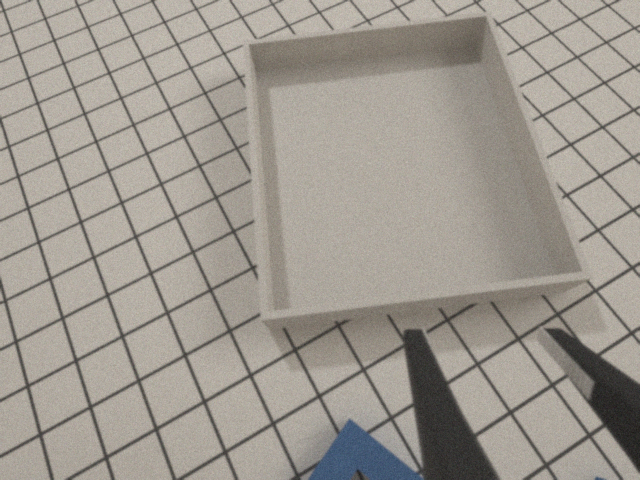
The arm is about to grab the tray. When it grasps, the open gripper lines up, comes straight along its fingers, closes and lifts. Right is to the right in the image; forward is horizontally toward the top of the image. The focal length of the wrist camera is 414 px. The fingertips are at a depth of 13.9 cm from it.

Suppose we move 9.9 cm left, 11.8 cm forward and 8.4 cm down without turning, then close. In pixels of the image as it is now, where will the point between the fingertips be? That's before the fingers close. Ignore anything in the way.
[255, 170]

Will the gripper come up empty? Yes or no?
No

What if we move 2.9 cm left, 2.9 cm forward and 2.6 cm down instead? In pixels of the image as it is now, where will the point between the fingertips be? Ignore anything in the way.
[381, 275]

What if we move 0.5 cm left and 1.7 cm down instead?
[452, 341]

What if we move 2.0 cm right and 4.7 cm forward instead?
[516, 207]

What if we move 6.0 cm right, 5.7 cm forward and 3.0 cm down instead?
[574, 216]

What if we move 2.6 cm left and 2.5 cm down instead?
[392, 344]

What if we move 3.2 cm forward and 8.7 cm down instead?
[422, 301]

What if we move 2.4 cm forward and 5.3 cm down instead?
[437, 301]

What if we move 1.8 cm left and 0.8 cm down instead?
[420, 337]
